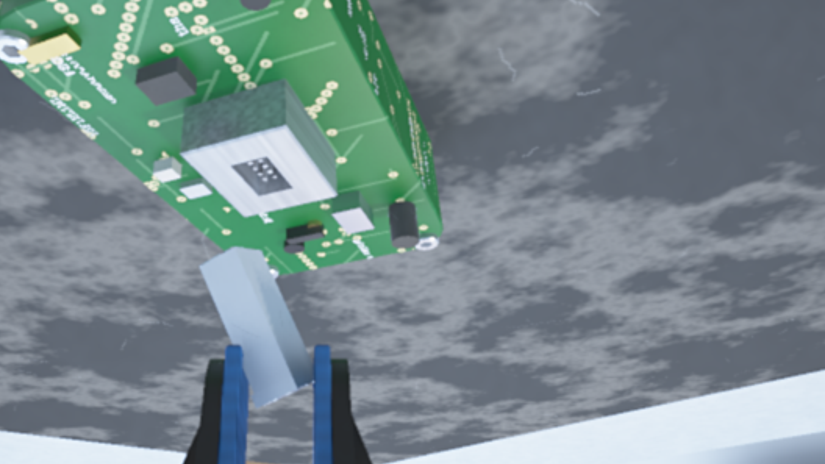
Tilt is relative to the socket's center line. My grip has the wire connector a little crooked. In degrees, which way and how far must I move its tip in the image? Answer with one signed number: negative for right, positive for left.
-24.8°
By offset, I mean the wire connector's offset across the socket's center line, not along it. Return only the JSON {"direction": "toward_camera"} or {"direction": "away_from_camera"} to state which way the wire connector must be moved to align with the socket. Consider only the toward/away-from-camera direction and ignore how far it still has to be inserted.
{"direction": "away_from_camera"}
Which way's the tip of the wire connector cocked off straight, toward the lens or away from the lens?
Toward
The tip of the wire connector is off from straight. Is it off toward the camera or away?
toward
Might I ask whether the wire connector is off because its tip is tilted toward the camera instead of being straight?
Yes
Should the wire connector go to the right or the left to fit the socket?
It should go to the right.
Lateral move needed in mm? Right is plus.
5.1 mm
